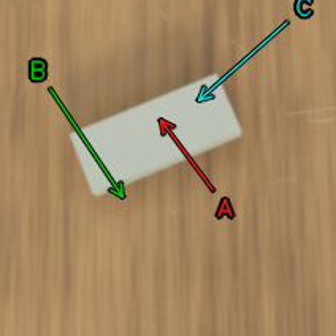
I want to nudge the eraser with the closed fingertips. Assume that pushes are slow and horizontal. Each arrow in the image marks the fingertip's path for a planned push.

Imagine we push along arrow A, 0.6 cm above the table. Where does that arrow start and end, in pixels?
From (213, 190) to (160, 120)

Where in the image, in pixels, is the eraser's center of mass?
(156, 135)

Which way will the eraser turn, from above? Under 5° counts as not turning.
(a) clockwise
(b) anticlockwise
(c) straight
b
